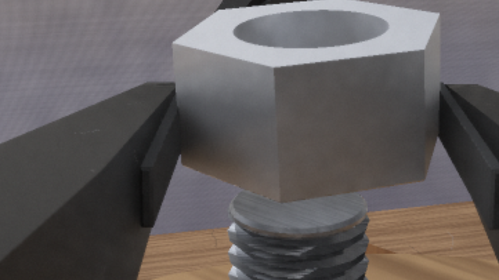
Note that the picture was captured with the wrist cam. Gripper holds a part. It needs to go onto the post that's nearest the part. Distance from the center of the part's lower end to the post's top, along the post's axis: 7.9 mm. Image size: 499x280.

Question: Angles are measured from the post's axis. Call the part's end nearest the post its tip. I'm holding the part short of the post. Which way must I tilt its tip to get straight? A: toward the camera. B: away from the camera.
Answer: A

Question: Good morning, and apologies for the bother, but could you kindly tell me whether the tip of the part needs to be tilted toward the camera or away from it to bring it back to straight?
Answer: Toward

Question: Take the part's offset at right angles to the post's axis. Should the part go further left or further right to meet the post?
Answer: left

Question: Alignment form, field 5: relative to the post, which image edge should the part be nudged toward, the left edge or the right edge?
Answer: Left edge

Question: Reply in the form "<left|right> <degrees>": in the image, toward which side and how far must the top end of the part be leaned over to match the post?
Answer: right 2

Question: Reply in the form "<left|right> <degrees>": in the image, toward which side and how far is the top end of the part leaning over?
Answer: left 2
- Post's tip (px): (298,201)
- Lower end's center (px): (315,147)
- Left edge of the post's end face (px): (233,201)
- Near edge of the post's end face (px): (297,228)
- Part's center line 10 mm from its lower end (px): (312,78)
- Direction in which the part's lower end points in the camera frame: [0.04, 0.97, 0.25]
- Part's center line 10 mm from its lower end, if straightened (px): (315,77)
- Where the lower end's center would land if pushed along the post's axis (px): (315,201)
